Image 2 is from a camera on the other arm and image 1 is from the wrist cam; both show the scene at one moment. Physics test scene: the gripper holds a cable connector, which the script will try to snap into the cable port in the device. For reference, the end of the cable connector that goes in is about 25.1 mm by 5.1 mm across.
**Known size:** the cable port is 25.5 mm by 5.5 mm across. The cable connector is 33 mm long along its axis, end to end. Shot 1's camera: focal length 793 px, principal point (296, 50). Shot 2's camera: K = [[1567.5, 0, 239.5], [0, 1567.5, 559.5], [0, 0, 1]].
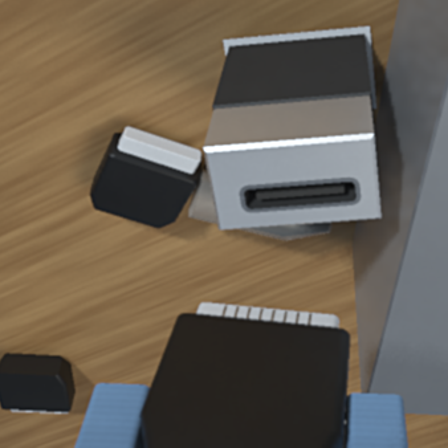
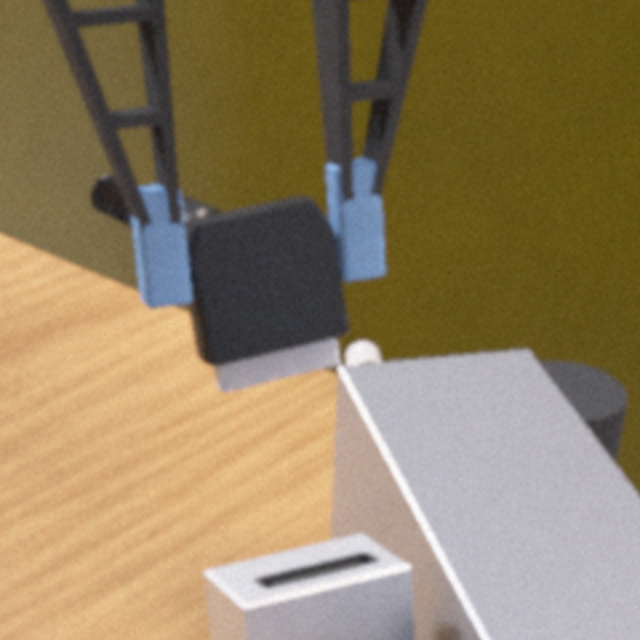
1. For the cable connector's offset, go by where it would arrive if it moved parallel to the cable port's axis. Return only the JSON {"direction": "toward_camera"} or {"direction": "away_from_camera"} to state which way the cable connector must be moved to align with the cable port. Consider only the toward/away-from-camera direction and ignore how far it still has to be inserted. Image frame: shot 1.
{"direction": "away_from_camera"}
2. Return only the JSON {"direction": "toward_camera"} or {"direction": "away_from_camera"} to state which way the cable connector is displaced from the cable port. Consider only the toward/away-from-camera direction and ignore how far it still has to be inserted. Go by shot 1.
{"direction": "toward_camera"}
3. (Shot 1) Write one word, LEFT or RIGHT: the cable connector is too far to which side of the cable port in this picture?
LEFT
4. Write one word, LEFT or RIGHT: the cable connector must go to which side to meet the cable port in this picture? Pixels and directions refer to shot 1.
RIGHT
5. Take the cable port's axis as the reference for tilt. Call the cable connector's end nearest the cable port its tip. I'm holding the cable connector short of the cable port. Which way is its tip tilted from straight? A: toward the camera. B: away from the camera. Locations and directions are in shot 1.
B
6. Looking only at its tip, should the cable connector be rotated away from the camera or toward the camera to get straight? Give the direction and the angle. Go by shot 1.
Toward the camera, 2°
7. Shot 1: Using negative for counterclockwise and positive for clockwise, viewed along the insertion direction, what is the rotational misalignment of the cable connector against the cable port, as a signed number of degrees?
+7°
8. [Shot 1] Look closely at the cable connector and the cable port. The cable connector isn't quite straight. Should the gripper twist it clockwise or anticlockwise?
anticlockwise
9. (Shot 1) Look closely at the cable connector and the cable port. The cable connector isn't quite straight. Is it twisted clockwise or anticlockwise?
clockwise
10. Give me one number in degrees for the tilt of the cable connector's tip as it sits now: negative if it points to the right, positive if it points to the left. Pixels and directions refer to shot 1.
-5°
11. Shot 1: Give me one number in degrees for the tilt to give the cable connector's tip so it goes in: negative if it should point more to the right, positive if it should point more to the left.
+5°
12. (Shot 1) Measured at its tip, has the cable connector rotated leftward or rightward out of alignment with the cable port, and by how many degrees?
Rightward, 5°
